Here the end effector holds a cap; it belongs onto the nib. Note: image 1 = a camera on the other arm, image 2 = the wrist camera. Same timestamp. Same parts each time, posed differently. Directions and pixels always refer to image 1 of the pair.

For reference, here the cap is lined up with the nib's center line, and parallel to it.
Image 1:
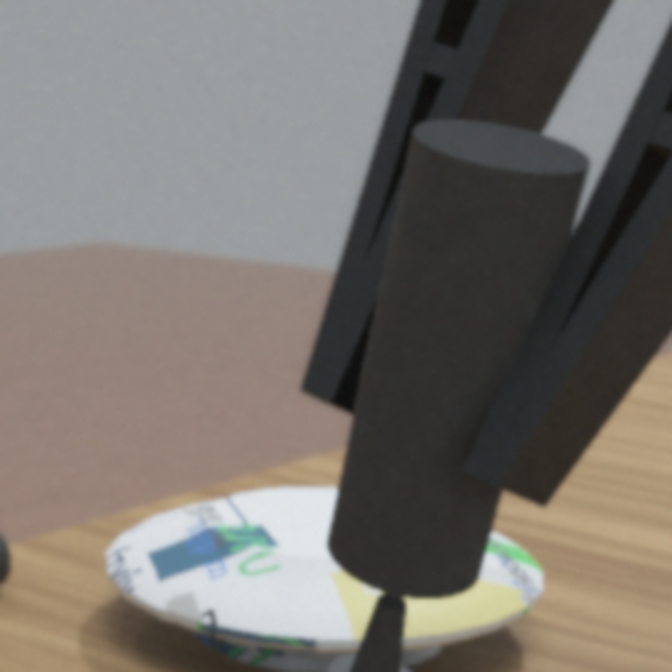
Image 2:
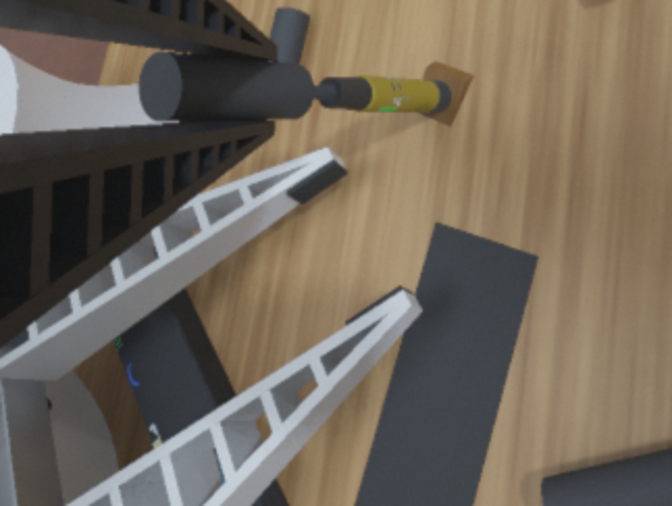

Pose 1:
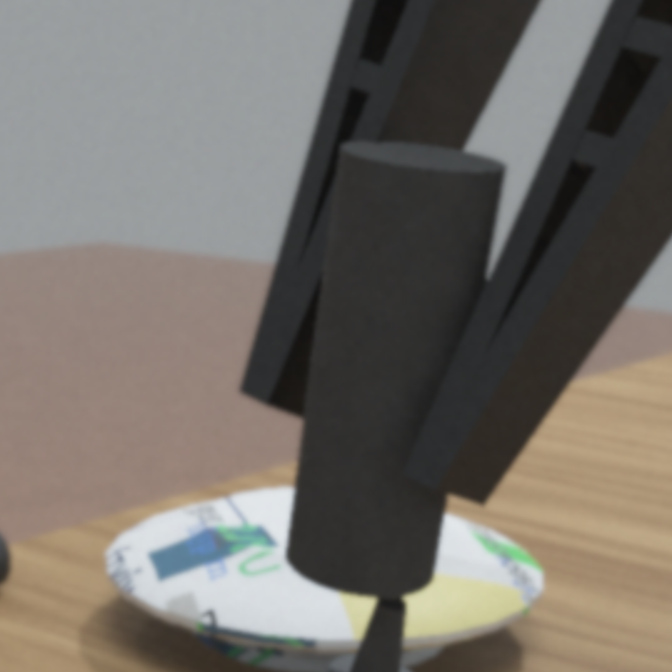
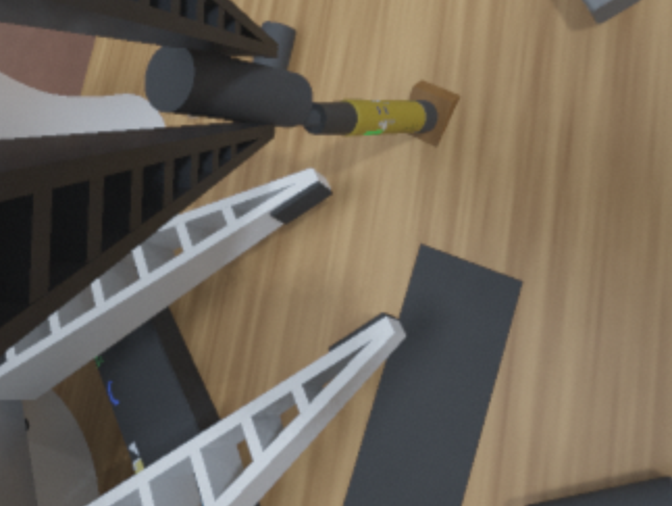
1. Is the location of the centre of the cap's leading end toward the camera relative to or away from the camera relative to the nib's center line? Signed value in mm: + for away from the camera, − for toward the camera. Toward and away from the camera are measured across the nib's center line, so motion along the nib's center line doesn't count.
3

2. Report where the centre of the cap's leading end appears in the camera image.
[358, 567]

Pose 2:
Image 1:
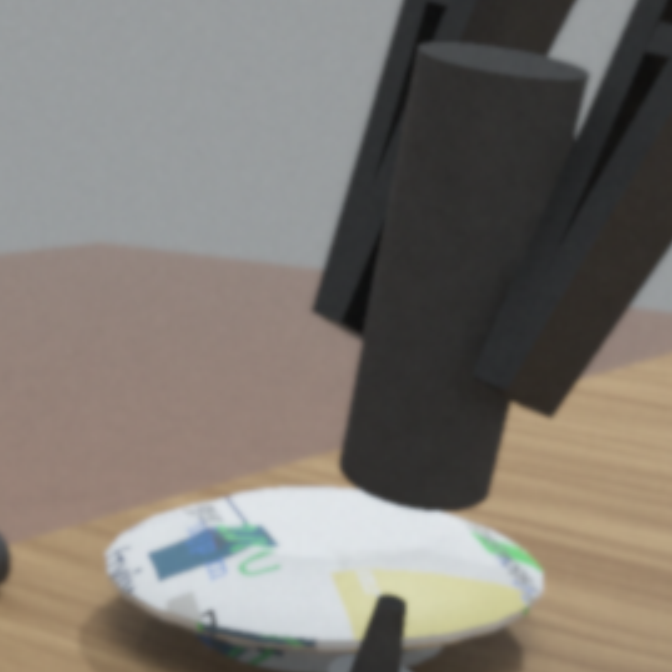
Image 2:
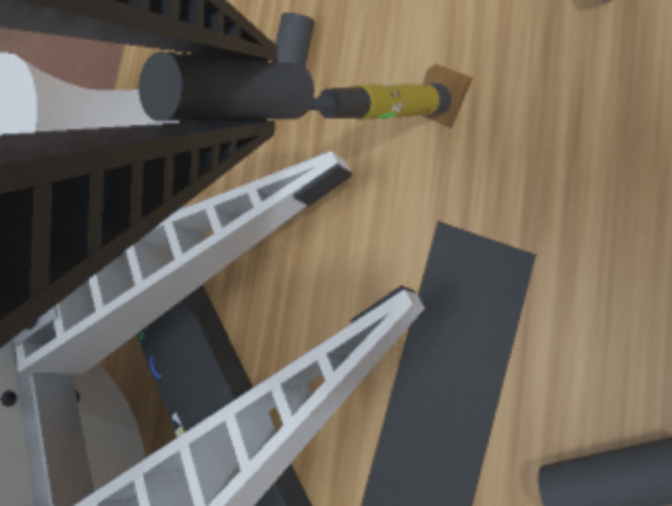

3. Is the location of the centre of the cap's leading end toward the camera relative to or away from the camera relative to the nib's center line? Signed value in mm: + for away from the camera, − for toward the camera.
6

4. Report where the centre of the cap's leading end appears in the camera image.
[413, 479]

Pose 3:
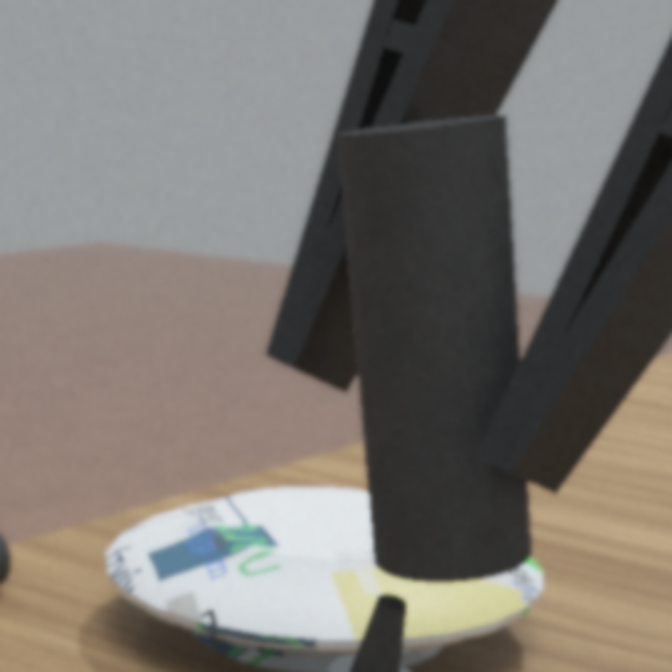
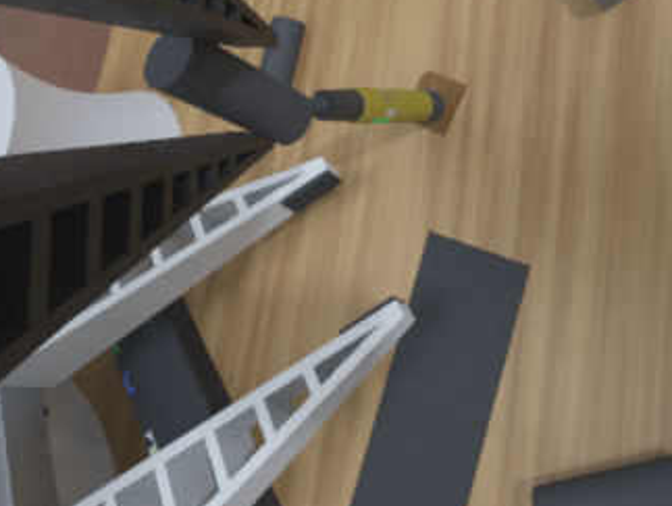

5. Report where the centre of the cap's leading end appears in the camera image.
[452, 559]

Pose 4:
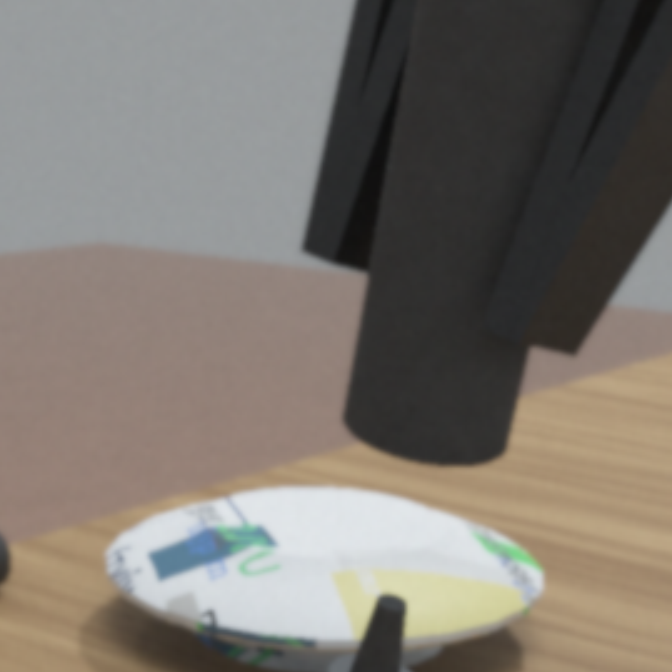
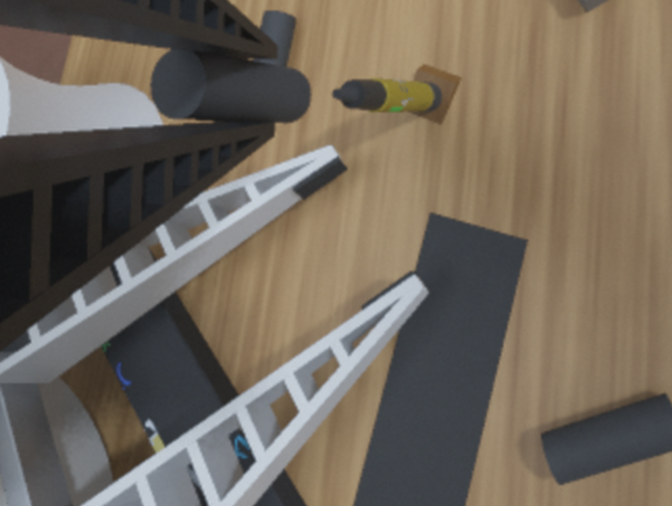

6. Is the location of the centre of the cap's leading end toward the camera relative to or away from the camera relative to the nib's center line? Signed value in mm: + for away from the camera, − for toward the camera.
-3

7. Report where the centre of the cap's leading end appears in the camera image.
[423, 434]
